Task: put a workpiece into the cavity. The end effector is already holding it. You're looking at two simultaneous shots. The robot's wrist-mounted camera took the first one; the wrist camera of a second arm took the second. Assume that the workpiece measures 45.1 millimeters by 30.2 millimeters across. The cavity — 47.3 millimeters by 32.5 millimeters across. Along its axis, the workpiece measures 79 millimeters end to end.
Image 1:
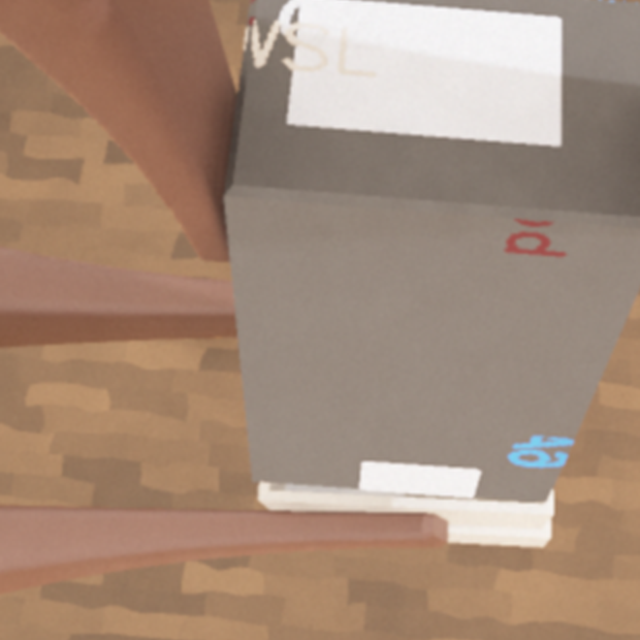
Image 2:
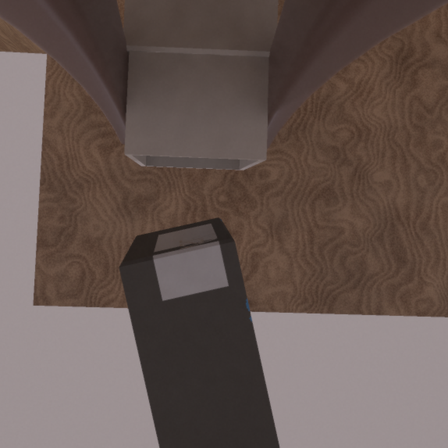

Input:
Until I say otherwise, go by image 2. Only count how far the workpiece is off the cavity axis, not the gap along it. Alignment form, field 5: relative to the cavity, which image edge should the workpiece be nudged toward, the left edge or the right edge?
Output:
Right edge

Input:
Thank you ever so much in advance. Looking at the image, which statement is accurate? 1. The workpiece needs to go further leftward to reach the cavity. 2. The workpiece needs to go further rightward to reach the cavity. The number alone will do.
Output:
2

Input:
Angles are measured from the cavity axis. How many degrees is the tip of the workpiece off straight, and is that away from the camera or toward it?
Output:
5°, toward the camera

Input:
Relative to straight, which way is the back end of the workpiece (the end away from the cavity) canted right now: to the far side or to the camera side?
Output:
Far side

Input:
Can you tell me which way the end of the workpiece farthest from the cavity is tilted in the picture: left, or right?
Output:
Right

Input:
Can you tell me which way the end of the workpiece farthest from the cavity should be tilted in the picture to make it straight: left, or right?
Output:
Left
